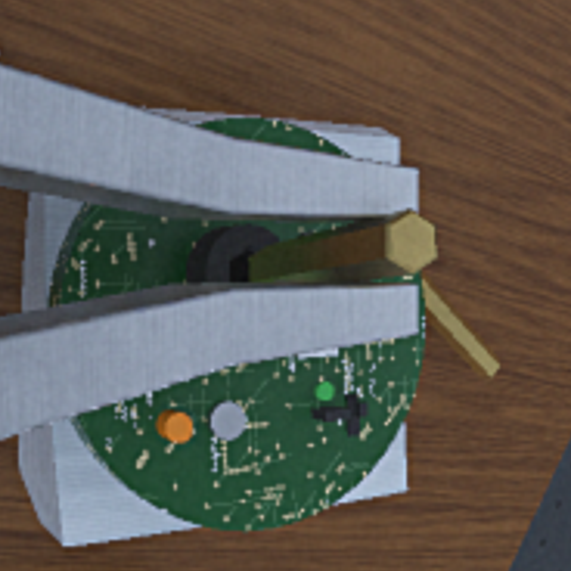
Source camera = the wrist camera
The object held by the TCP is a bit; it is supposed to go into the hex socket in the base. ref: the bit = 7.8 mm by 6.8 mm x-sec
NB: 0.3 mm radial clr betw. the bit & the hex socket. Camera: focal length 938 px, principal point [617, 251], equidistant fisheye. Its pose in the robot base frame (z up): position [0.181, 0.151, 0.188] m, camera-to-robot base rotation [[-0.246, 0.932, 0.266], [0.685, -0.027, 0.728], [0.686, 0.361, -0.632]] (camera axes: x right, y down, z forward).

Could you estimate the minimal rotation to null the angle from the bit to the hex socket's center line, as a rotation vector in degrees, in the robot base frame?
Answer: [-5, 4, -2]
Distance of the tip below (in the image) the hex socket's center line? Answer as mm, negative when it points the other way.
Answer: -0.4
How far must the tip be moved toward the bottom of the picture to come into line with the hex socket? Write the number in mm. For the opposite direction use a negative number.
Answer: 0.4
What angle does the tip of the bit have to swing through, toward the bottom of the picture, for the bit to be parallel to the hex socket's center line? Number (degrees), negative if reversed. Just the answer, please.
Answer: -4
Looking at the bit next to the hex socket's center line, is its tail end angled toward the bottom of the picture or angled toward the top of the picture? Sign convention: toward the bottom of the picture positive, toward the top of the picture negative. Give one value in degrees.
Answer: -4
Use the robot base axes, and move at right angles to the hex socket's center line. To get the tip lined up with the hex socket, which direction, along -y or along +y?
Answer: +y
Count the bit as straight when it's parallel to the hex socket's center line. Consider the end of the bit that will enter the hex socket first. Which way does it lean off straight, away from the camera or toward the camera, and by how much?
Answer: Away from the camera, 5°
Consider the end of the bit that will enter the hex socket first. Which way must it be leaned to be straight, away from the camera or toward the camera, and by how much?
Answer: Toward the camera, 5°
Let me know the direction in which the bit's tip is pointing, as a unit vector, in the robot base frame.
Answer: [0.44, 0.08, -0.89]
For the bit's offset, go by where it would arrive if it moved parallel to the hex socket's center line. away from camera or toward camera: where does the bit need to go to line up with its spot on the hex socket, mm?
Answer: away from camera, 6.3 mm
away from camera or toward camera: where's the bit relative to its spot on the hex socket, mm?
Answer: toward camera, 6.3 mm
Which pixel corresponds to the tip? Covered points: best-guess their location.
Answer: [267, 269]
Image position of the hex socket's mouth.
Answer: [249, 272]
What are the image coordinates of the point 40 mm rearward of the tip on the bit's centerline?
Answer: [378, 247]
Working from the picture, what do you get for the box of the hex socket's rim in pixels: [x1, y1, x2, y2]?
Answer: [231, 250, 267, 293]
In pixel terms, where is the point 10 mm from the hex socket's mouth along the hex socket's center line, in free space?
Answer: [273, 271]
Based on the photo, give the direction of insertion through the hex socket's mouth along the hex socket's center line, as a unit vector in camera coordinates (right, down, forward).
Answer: [-0.74, 0.02, 0.68]
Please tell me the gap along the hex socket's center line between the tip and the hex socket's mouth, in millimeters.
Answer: 20.8 mm
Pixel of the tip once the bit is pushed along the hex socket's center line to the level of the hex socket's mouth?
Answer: [218, 270]
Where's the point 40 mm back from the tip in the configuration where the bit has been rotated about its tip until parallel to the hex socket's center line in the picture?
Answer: [404, 266]
